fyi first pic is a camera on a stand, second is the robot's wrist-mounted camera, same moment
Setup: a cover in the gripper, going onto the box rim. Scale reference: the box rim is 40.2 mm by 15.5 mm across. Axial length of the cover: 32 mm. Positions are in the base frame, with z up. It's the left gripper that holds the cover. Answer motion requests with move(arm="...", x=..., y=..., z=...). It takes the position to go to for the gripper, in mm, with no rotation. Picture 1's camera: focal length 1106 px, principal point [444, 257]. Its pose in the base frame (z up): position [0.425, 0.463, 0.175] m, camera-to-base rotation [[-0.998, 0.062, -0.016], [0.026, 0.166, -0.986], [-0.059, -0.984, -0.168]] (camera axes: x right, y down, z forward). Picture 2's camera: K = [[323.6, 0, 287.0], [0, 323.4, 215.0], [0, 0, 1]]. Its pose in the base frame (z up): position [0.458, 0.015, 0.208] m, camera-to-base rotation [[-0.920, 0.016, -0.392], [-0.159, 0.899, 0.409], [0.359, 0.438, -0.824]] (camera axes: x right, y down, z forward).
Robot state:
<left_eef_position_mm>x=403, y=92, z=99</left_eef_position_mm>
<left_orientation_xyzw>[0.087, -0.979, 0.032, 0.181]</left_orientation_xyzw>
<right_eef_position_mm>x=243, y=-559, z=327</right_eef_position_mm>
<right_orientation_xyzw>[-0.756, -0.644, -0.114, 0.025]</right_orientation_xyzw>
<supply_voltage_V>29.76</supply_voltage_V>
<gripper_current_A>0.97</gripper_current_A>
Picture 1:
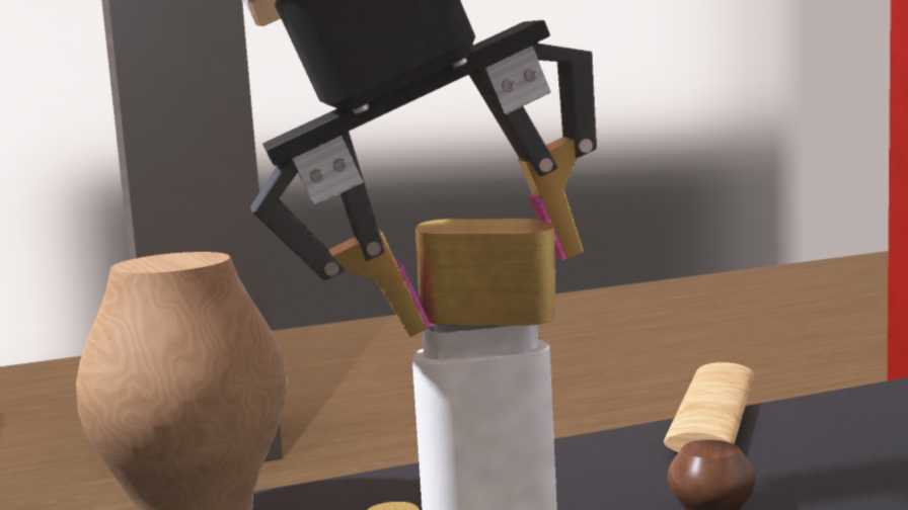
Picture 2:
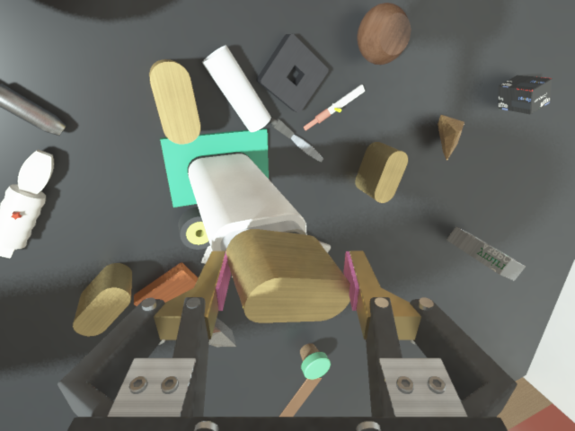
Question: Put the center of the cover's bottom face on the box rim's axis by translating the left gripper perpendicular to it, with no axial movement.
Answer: move(arm="left", x=406, y=92, z=99)
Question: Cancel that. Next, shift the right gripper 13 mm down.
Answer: move(arm="right", x=243, y=-559, z=314)
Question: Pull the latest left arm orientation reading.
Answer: [0.087, -0.979, 0.032, 0.181]
